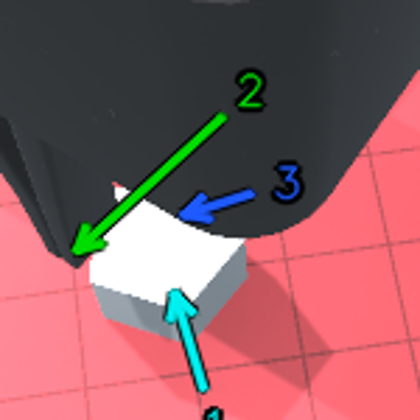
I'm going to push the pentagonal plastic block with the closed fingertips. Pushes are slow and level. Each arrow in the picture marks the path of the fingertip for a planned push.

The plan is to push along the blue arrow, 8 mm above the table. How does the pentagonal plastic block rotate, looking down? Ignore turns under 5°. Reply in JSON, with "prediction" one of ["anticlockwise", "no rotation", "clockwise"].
{"prediction": "anticlockwise"}
